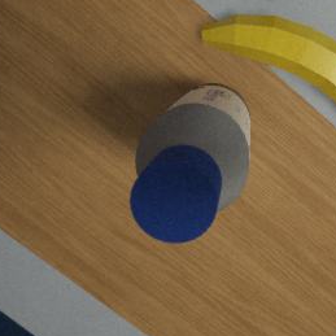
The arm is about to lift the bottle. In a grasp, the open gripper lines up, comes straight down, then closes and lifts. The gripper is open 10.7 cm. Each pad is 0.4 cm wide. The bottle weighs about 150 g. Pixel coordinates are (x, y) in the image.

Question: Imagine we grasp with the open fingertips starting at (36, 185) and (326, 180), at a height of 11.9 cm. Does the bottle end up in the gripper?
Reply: Yes.
